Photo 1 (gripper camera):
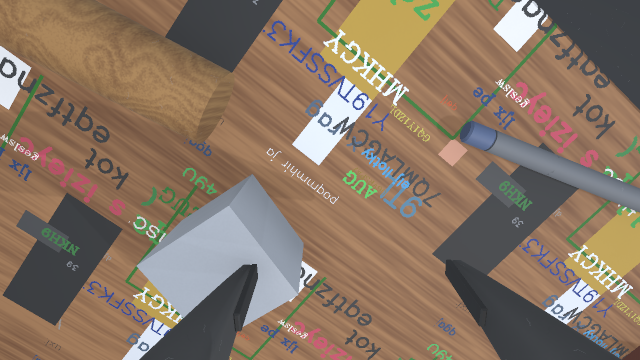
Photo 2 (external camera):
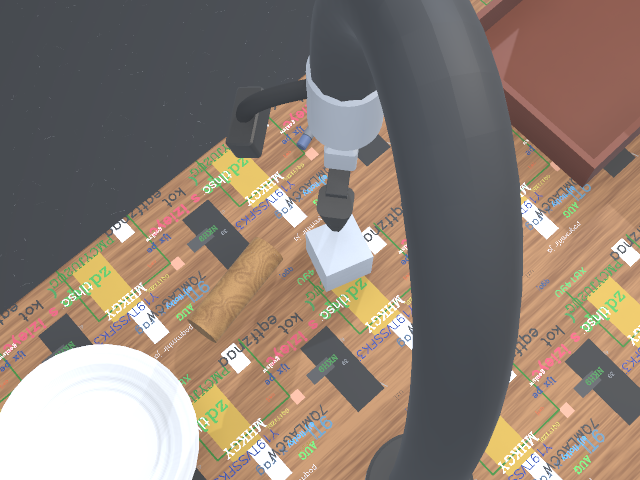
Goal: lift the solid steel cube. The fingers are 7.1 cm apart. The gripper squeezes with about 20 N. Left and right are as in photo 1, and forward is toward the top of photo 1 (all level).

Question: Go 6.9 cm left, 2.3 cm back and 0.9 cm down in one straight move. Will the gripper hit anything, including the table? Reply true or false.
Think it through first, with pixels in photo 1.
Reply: Path of the gripper's tip: [351, 268] to [186, 304]
Height above the table: 4.6 cm to 3.7 cm
After 1.0 cm, a finger hits the solid steel cube at [230, 282].
Answer: true
